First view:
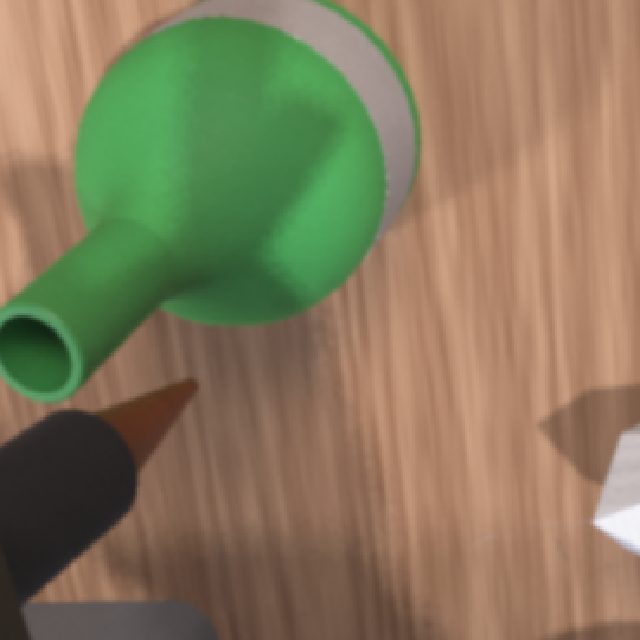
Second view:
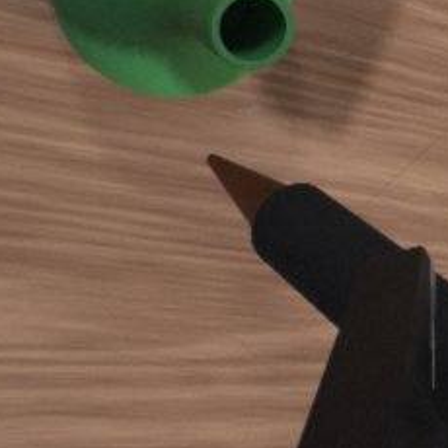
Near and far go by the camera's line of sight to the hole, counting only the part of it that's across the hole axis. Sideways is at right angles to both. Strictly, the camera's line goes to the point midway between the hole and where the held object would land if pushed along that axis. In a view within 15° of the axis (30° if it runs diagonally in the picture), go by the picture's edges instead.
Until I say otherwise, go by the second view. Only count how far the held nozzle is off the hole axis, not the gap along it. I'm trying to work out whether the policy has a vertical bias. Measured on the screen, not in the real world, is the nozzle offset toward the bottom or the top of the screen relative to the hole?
Bottom

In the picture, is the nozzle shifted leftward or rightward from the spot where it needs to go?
It's shifted leftward.

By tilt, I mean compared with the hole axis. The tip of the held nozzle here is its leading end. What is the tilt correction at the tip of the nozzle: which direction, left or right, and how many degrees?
Right, 10°

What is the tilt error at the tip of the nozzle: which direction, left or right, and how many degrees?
Left, 10°

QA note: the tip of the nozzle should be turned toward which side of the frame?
Right

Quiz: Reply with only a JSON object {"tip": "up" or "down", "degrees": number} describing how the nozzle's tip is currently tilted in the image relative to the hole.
{"tip": "up", "degrees": 6}
